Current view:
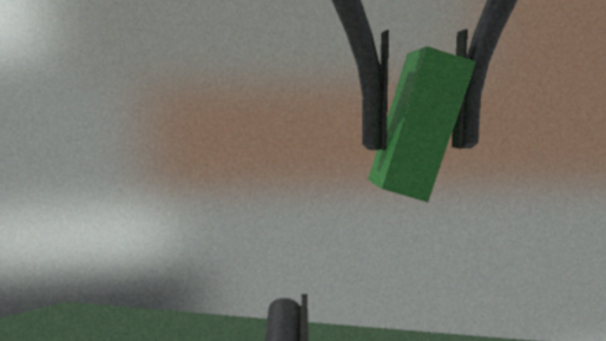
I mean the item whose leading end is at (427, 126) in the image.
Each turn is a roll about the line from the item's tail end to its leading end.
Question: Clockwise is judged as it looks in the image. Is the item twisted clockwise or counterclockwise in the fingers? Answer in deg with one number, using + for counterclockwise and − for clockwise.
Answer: -17
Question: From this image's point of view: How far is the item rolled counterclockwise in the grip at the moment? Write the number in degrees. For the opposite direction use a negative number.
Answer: -17
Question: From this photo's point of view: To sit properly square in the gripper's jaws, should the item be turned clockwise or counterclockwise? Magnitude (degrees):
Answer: counterclockwise, 17°
